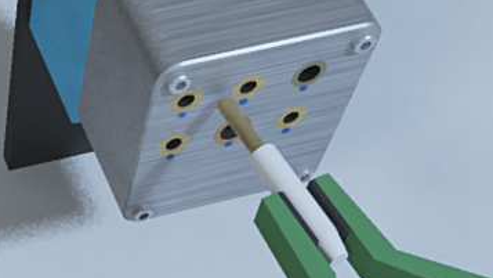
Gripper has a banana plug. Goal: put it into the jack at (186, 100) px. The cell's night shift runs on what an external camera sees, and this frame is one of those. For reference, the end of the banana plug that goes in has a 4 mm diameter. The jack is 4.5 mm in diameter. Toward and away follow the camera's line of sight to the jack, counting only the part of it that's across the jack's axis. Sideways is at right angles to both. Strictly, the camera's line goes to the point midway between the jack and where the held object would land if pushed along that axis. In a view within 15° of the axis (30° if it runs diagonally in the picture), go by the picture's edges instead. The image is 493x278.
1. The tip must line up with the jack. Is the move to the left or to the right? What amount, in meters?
left, 0.0076 m
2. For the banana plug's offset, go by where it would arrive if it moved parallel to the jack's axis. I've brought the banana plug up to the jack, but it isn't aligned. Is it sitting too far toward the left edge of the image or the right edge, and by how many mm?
The right edge, 7.6 mm
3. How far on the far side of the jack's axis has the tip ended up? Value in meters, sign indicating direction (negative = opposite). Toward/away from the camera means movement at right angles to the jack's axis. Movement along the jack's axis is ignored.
0.0057
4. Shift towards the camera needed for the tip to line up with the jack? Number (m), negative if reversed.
0.0057
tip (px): [222, 101]
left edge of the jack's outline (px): [177, 105]
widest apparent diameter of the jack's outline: 19 px
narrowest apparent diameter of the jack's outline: 10 px
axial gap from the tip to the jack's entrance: 0.0016 m
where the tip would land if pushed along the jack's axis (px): [220, 96]
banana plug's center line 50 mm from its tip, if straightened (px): [309, 267]
